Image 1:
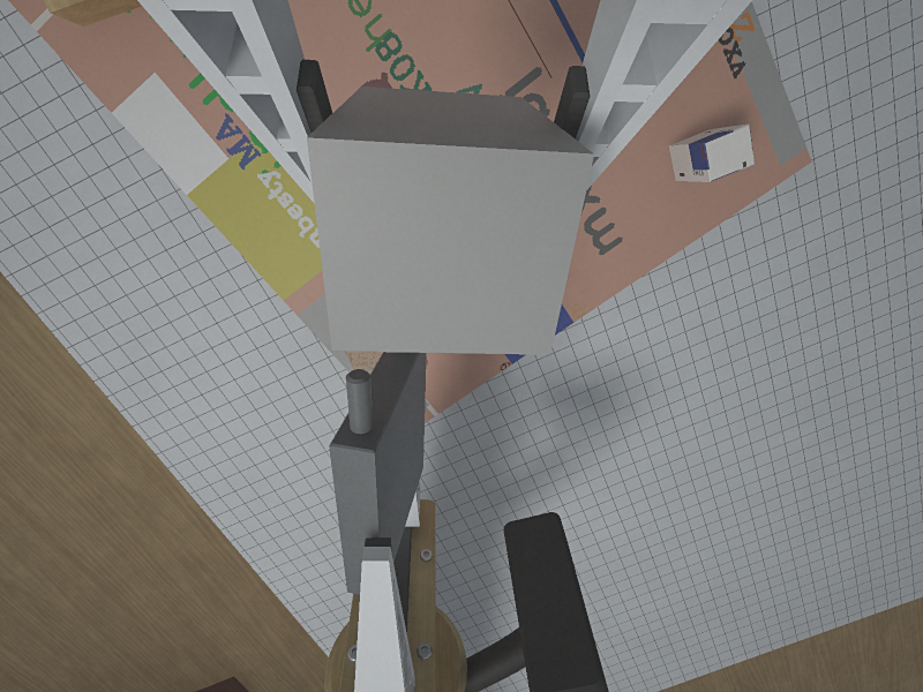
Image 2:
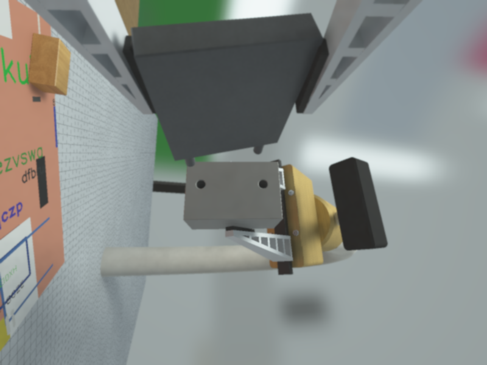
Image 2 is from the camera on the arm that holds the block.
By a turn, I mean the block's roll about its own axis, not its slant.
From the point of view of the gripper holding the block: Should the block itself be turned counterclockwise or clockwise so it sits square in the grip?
Clockwise
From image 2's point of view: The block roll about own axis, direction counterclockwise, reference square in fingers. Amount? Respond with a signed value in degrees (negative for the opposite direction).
12
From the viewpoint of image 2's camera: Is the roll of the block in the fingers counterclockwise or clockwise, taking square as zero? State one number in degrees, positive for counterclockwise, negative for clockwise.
12
